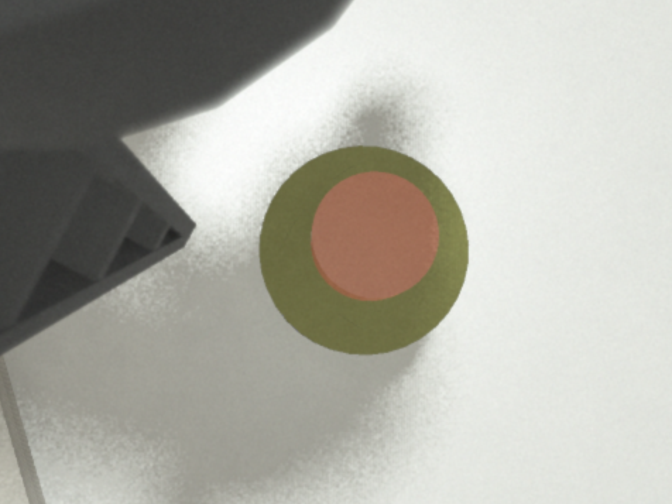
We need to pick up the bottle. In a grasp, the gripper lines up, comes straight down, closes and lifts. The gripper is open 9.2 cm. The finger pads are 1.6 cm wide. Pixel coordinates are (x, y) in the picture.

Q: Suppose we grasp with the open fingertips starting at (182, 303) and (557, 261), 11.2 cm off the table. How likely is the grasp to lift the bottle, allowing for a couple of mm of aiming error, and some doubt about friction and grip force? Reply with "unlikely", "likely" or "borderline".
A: borderline
